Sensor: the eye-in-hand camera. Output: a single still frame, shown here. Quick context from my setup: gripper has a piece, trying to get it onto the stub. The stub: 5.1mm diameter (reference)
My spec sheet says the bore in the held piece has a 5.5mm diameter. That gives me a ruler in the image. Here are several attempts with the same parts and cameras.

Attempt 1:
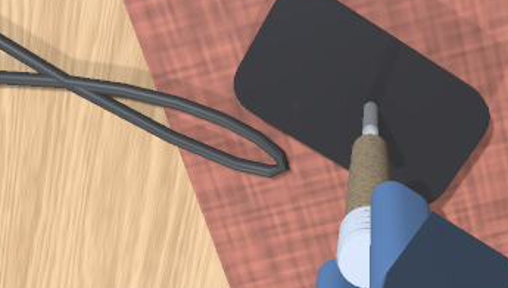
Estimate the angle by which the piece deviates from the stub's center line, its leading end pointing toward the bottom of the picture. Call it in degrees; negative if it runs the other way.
0

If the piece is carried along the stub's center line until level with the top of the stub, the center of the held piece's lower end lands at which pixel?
(370, 133)

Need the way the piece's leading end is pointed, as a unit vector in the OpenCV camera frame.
[0.00, -0.33, 0.94]

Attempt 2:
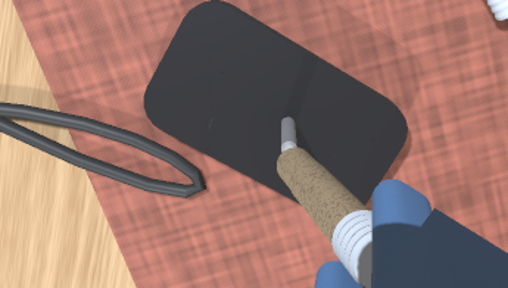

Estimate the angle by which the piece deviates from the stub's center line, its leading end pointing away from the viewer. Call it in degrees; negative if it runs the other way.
1

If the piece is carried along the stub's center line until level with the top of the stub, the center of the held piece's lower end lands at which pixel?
(293, 147)

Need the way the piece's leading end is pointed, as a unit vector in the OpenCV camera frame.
[-0.33, -0.28, 0.90]

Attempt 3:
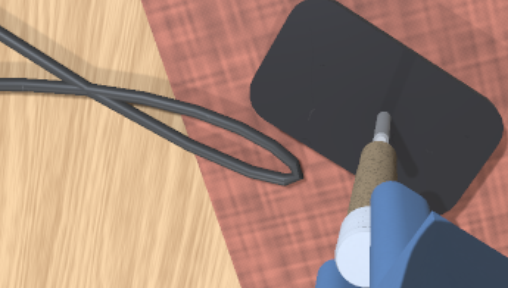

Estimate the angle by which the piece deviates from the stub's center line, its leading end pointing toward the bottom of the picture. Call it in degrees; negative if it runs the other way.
0

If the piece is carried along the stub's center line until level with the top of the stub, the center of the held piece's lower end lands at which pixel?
(381, 141)

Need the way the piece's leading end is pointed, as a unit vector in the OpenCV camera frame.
[0.04, -0.30, 0.95]

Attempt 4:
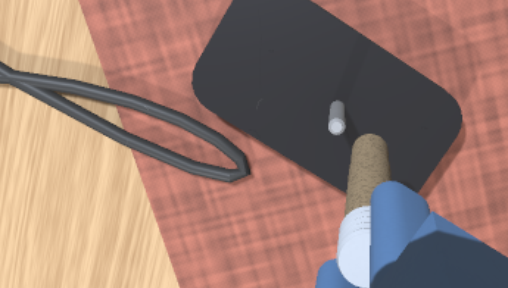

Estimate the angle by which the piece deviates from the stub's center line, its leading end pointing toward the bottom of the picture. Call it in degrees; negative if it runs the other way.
-3

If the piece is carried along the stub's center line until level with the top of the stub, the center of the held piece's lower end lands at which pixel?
(369, 145)

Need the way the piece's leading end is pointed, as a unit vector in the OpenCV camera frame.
[0.00, -0.33, 0.94]

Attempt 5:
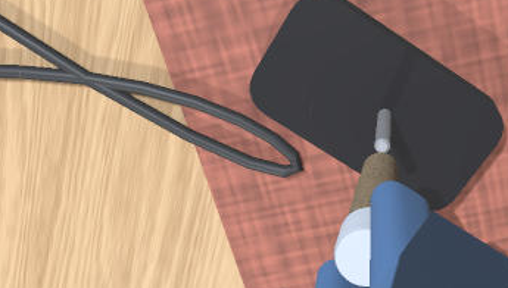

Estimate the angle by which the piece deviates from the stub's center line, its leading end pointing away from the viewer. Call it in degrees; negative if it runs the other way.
8

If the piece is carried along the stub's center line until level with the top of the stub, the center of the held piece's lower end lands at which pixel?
(382, 146)

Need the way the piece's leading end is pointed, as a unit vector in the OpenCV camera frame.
[0.05, -0.25, 0.97]

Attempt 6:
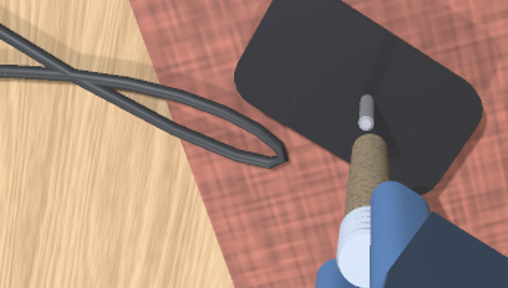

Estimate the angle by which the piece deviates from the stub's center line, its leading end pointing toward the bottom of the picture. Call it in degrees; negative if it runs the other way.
0

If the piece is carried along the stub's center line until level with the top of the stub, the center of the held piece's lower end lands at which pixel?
(370, 126)

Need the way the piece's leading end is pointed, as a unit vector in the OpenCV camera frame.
[0.00, -0.33, 0.94]

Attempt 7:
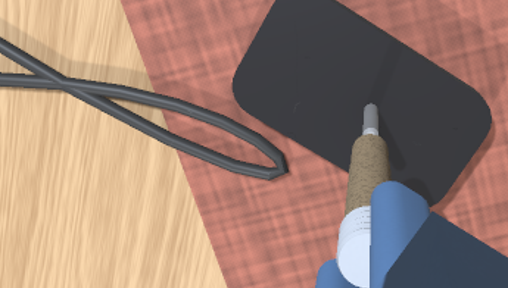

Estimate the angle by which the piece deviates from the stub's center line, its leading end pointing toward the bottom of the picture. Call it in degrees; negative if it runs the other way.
0

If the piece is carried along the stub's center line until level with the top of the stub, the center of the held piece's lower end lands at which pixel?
(370, 136)

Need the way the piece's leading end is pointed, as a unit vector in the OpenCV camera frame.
[0.00, -0.33, 0.94]

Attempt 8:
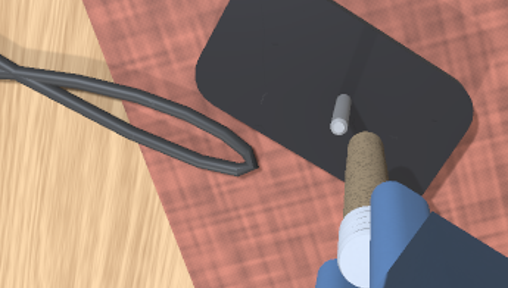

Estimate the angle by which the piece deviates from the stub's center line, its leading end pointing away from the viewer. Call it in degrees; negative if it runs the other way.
0

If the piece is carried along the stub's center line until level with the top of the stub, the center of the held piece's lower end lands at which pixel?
(365, 146)

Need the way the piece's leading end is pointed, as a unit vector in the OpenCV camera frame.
[-0.02, -0.34, 0.94]
